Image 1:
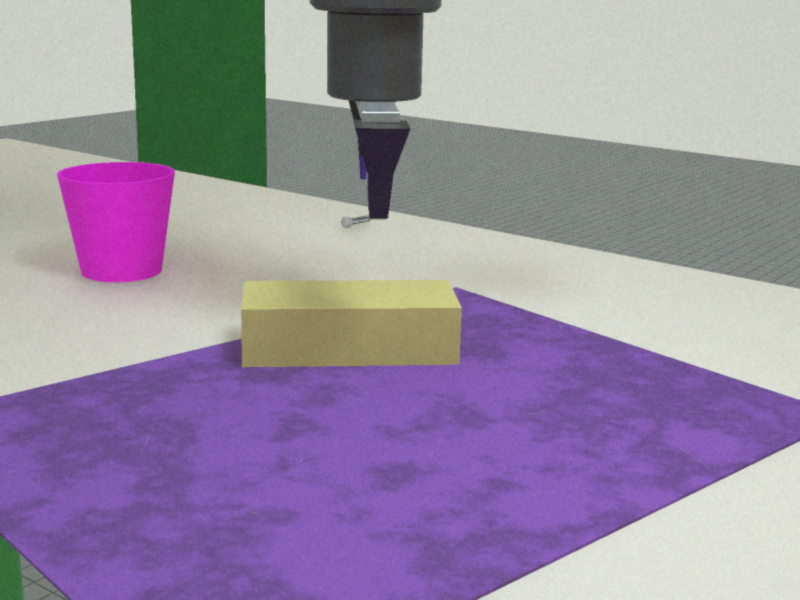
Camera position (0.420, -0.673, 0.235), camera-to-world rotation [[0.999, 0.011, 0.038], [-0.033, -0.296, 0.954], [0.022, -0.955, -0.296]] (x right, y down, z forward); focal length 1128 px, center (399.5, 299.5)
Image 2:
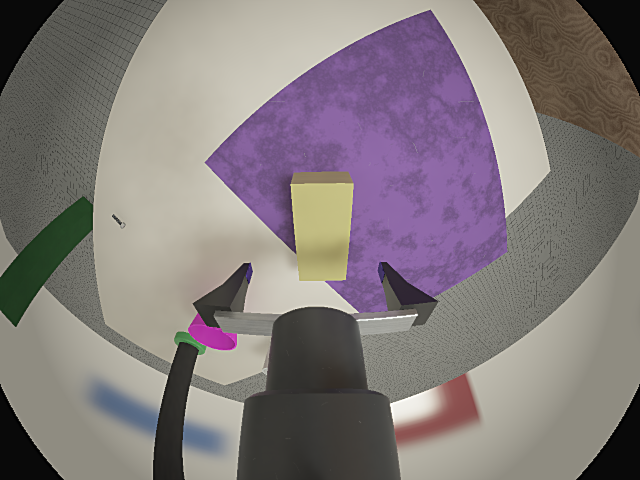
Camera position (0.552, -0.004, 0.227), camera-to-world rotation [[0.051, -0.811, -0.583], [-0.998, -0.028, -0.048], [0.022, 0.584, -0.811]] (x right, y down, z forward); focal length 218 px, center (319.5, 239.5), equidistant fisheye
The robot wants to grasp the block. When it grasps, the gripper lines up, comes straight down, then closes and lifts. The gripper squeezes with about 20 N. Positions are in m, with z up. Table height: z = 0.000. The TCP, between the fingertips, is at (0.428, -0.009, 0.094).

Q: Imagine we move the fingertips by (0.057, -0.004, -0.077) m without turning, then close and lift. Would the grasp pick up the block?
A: No.

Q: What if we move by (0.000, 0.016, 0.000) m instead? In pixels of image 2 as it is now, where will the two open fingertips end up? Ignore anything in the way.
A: (234, 266) and (360, 266)

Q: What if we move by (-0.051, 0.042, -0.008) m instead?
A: (224, 295) and (325, 297)

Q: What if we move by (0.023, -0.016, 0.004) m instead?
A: (266, 250) and (404, 248)

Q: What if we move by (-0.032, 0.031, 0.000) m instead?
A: (226, 288) and (338, 290)

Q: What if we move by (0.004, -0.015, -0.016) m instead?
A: (271, 252) and (390, 251)

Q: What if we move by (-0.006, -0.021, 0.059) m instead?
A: (267, 333) and (419, 326)

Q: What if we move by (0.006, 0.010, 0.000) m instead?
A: (239, 261) and (368, 260)

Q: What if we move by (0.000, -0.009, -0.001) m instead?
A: (261, 266) and (387, 265)
